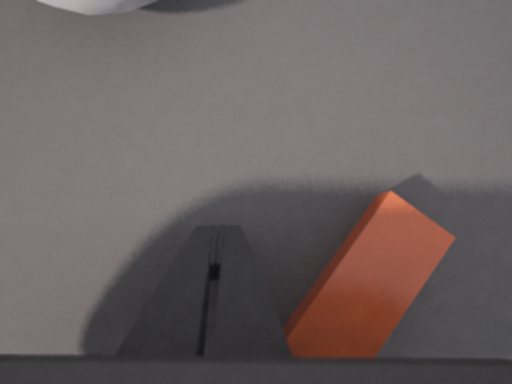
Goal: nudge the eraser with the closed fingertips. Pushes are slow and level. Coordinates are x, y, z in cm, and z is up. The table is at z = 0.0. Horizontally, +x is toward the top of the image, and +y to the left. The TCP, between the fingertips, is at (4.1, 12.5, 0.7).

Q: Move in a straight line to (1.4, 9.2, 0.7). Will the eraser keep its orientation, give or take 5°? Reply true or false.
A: false

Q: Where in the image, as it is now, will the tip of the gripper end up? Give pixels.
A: (326, 322)

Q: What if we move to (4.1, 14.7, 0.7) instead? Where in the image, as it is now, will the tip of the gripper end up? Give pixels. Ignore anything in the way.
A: (145, 232)
